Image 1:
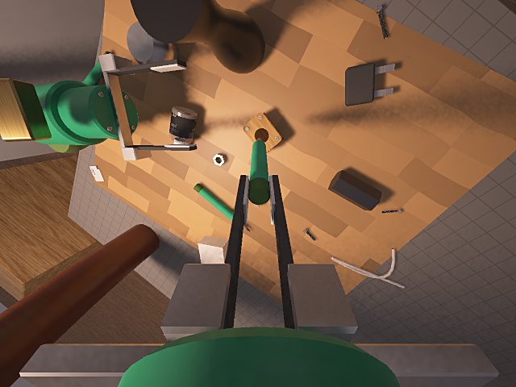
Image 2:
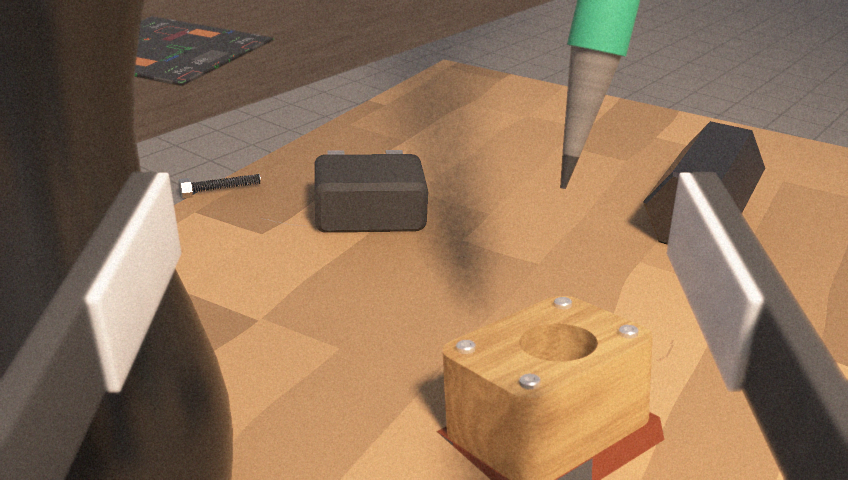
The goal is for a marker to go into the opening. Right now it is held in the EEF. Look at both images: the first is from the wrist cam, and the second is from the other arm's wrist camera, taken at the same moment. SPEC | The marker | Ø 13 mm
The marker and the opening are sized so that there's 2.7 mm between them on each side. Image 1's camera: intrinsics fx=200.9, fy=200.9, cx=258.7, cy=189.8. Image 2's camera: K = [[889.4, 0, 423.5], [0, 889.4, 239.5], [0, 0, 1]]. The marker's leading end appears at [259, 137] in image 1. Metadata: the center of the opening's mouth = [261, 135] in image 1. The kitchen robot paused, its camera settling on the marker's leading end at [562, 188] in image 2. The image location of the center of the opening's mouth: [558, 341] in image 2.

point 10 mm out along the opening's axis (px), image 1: [260, 135]
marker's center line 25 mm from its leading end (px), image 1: [259, 144]
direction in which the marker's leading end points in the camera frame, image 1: [0.00, -0.51, 0.86]
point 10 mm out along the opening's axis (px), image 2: [558, 303]
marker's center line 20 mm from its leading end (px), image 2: [584, 99]
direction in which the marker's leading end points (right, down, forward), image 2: [-0.20, 0.96, 0.22]
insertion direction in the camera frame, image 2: [0.06, 0.92, 0.38]
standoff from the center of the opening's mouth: 37.0 mm
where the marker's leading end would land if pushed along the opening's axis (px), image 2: [562, 335]
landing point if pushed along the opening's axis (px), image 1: [264, 136]
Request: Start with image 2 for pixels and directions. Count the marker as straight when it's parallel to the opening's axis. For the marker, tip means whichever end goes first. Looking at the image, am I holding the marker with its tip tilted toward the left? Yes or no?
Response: Yes
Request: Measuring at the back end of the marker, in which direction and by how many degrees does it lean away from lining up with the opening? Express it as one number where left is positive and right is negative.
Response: -13.3°
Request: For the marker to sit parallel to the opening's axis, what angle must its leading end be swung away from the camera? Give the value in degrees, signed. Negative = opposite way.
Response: 11.6
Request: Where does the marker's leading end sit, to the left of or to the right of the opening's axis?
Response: right
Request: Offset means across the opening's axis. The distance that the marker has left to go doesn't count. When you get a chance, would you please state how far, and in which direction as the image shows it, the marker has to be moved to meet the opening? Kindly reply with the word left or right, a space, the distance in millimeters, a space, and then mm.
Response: left 1.1 mm
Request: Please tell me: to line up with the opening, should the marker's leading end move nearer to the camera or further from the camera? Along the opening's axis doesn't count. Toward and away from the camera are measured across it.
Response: nearer
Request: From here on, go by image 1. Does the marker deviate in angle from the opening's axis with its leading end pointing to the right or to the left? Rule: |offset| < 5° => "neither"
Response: left
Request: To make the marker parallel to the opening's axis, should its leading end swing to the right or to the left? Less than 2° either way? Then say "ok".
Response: right
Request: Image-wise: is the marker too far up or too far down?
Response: Too far down
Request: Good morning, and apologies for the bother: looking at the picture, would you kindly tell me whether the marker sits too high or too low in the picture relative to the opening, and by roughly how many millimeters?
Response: Too low, by 1.5 mm
